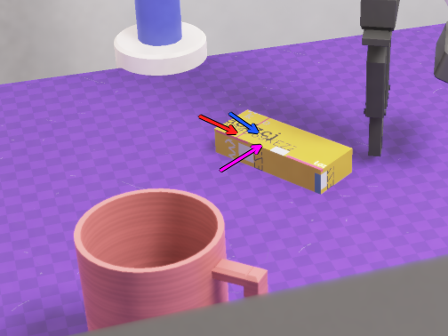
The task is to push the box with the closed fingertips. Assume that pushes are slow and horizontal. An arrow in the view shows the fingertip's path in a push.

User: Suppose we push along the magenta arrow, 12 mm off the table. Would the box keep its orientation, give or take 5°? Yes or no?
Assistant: No
